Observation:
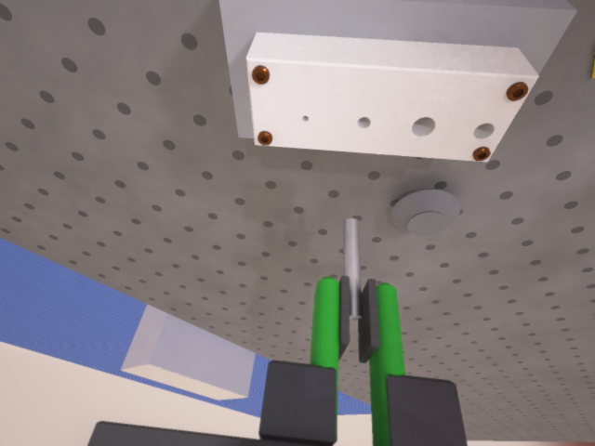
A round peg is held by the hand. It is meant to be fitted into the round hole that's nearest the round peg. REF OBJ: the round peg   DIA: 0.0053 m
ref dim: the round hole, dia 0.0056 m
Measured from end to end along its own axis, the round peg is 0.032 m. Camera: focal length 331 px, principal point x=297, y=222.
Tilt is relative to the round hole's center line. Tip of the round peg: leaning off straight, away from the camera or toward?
Toward

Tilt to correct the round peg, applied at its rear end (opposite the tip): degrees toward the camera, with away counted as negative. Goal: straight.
16°

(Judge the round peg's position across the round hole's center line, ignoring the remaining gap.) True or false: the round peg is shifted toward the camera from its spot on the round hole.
False

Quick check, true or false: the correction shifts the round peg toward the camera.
True

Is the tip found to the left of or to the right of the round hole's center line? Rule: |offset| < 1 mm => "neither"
left

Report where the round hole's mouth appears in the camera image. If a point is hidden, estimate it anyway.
x=364, y=122

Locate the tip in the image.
x=350, y=221

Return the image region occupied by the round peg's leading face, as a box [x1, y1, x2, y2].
[343, 218, 358, 224]

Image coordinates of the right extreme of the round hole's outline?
x=370, y=122

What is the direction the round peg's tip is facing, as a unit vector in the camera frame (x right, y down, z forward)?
[0.04, -0.91, 0.40]

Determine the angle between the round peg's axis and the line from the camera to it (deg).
66°

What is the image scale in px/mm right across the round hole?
2.4

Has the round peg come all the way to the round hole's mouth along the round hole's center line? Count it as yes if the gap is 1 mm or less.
no

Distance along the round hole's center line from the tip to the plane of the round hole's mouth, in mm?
50 mm

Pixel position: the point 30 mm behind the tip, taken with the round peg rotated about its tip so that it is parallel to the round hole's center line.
x=351, y=302

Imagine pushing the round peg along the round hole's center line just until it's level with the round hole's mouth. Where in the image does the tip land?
x=349, y=133
